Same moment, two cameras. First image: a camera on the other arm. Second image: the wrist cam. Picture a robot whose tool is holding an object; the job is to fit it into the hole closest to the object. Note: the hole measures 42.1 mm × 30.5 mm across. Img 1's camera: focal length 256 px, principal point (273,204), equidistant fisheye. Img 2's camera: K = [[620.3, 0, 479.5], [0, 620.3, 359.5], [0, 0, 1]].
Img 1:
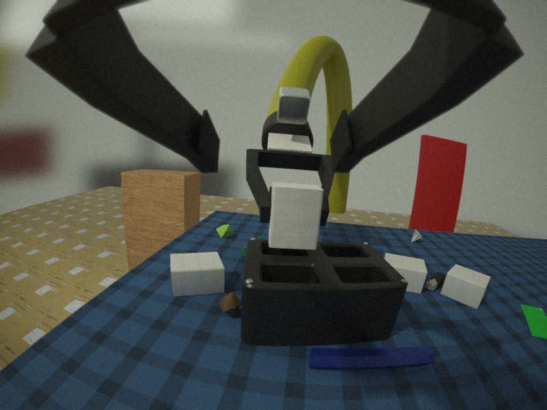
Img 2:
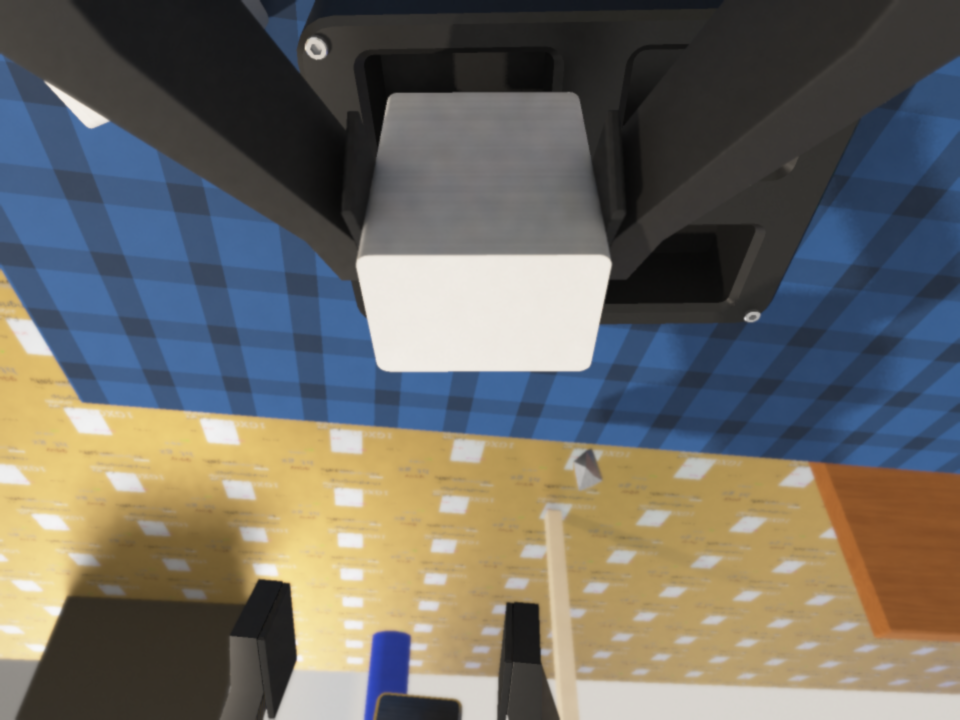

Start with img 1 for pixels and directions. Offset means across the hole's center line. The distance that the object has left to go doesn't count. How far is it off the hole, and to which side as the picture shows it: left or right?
6 mm to the right

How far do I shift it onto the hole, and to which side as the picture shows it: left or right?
6 mm to the left

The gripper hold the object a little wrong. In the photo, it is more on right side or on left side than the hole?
Right side

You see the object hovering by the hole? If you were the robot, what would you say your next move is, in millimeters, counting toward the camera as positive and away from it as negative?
-3 mm
